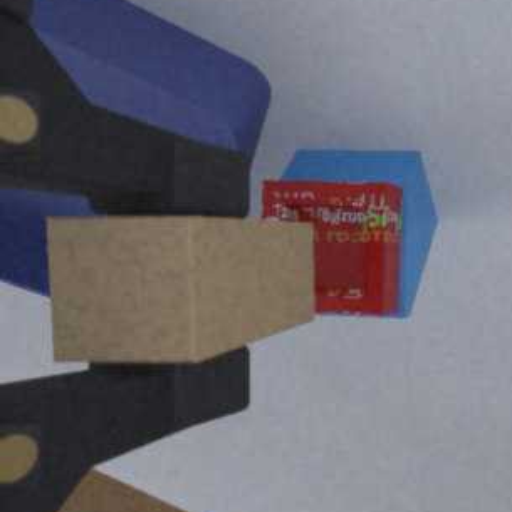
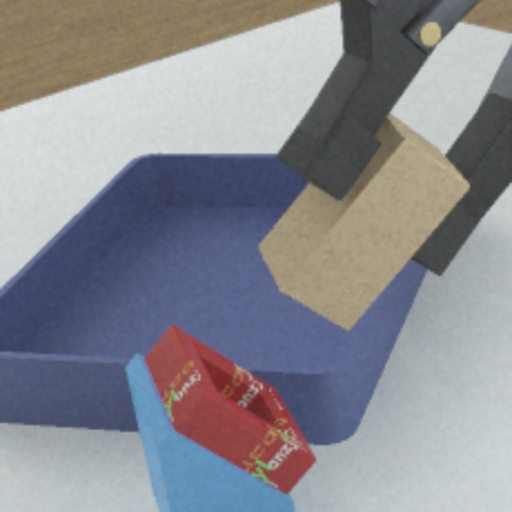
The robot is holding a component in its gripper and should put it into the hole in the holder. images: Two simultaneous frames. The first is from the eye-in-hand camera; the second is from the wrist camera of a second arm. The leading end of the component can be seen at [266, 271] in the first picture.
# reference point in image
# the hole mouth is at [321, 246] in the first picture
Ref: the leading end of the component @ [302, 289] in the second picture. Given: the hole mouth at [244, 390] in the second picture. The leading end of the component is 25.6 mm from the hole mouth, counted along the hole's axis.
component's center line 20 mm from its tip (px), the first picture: [206, 279]
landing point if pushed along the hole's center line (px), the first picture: [327, 271]
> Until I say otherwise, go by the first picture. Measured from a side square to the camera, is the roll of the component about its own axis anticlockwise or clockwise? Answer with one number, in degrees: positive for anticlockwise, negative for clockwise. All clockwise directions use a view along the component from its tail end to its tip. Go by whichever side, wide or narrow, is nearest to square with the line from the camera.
-7
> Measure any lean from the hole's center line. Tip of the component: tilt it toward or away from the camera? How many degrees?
Toward, 5°
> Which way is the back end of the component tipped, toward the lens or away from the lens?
Toward the lens
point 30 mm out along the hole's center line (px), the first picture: [246, 240]
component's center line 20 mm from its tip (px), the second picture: [362, 216]
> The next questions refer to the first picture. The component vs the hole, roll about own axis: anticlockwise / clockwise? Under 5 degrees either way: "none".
none
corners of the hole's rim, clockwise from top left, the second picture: [198, 347], [265, 389], [291, 434], [220, 391]
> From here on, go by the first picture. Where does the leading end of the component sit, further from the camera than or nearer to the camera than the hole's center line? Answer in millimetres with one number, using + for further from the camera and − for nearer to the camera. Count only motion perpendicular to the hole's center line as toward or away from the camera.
-2
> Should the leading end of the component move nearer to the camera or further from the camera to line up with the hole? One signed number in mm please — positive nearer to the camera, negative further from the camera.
-2
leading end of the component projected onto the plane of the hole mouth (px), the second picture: [225, 380]
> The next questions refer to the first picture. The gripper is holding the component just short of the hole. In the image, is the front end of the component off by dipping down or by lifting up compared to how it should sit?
up
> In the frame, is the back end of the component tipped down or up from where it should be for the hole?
down
